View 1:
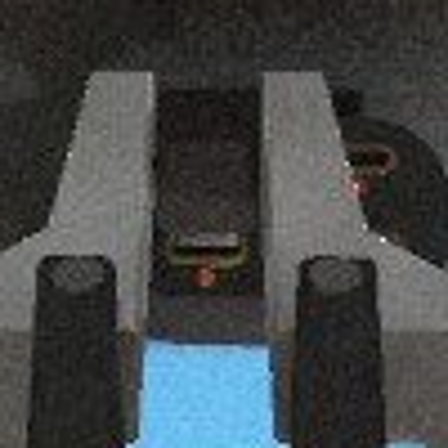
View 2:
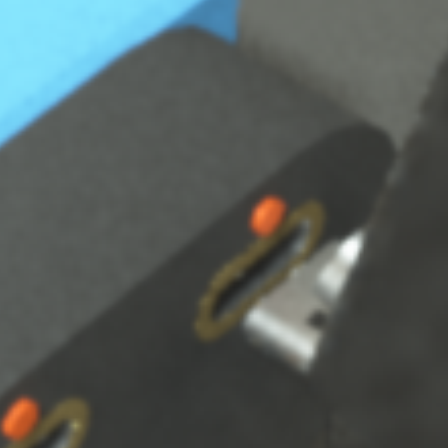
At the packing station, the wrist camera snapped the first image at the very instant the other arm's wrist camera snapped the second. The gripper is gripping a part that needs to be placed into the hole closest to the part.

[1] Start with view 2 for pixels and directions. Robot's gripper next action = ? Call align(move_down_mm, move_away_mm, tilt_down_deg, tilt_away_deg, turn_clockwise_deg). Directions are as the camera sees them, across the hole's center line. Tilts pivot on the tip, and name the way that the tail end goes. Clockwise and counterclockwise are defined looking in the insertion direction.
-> align(0.0, 0.0, 0, 0, 0)
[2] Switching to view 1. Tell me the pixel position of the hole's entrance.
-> (206, 247)
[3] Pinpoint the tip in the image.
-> (206, 239)
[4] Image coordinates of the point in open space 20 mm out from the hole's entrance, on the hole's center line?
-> (206, 152)
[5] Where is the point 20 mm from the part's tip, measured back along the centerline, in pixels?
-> (207, 141)
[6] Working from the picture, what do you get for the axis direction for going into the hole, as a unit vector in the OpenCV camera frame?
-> [0.01, 0.67, 0.75]
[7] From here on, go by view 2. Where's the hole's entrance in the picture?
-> (260, 270)
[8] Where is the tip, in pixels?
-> (289, 288)
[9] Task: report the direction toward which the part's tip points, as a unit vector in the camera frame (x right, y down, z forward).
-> [-0.75, -0.48, 0.46]
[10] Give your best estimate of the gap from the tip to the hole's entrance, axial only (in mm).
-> 2 mm
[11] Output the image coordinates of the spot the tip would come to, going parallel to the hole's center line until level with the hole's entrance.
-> (260, 270)
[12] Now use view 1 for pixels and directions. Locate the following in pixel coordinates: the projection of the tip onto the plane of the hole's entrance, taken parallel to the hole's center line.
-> (206, 248)
